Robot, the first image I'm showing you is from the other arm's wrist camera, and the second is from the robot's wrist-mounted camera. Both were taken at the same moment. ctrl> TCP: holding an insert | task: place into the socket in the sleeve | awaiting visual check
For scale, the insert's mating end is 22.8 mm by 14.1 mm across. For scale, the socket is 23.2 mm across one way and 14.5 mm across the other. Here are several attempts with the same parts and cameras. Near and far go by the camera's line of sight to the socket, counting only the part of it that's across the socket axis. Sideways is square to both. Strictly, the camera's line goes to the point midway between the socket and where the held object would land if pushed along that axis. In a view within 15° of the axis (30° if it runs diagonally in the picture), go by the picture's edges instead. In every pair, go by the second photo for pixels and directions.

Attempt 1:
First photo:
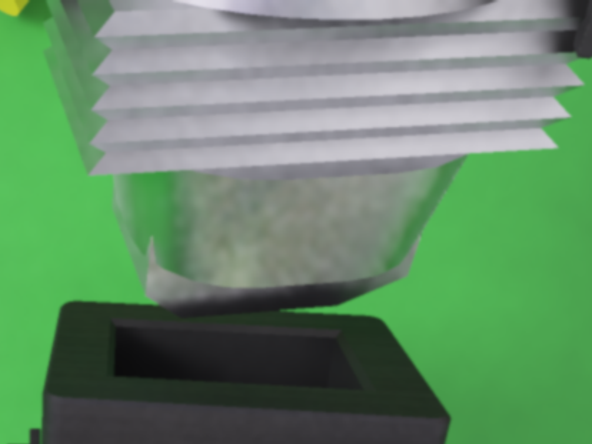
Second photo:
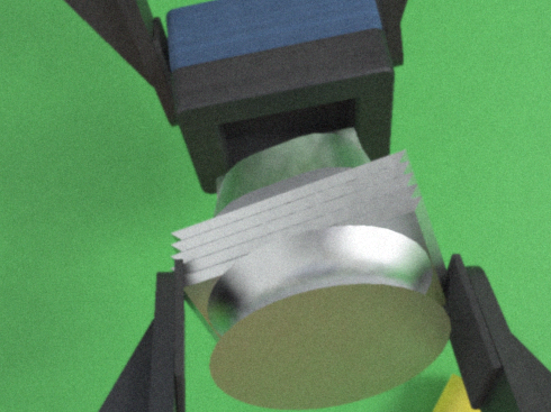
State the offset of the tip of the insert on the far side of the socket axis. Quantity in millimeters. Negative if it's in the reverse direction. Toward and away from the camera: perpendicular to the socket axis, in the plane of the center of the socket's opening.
-3.1
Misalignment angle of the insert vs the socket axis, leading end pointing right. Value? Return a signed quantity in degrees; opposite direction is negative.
0.4
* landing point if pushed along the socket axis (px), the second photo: x=288, y=128
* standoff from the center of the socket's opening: 8.0 mm

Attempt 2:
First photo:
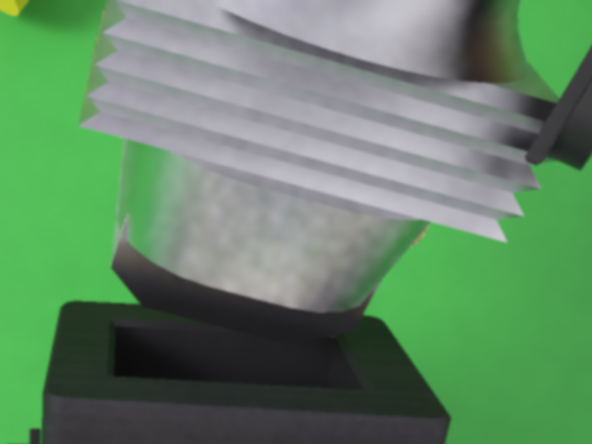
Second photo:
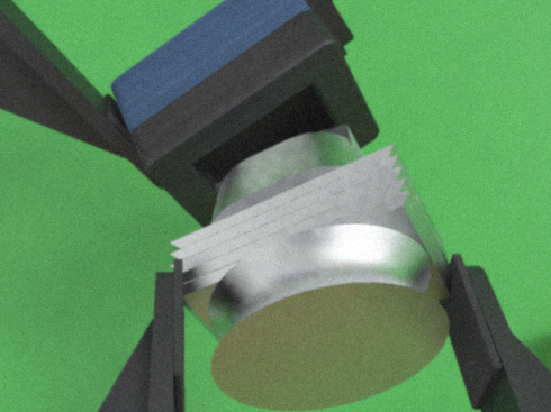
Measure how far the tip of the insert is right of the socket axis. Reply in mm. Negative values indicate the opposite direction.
2.3
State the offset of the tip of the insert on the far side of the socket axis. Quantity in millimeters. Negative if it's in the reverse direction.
1.4
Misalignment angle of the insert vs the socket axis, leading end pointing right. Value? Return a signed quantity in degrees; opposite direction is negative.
13.5
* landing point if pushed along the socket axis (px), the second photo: x=283, y=148
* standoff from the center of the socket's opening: 4.7 mm

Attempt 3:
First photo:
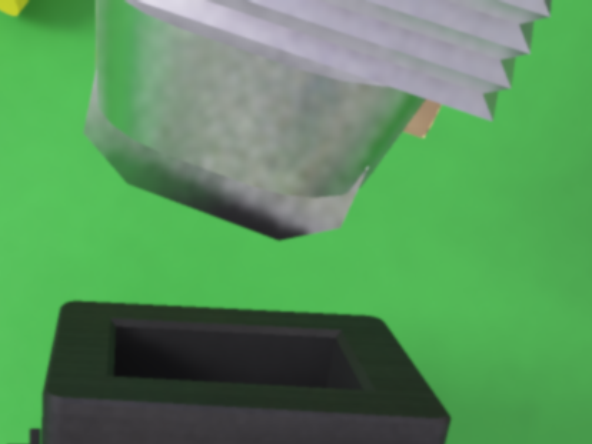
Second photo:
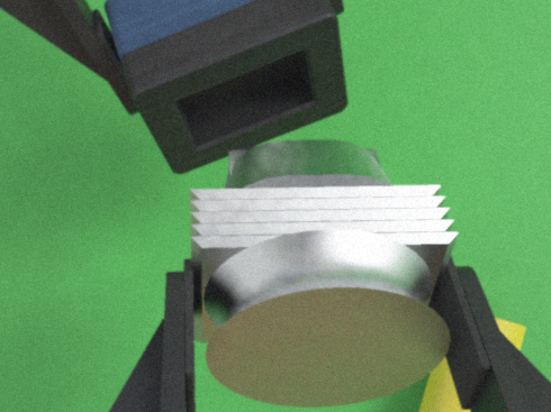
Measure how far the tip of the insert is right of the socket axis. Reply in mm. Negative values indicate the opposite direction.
3.3
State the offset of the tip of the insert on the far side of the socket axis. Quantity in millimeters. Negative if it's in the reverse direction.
0.0
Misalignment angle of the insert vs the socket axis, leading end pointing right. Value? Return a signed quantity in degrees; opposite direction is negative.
8.4
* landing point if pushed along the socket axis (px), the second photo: x=265, y=95
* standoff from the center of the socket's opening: 15.9 mm
